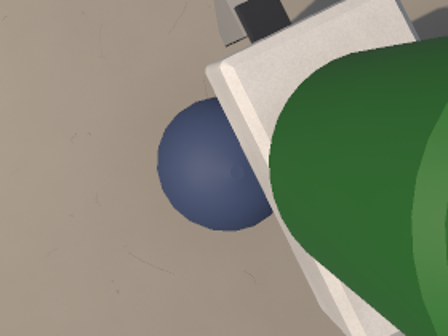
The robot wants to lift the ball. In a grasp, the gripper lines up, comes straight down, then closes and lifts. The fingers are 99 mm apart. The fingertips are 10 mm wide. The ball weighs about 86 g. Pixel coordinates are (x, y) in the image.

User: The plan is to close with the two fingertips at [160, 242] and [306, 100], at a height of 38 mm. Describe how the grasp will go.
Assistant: It's held firmly, and lifts cleanly.
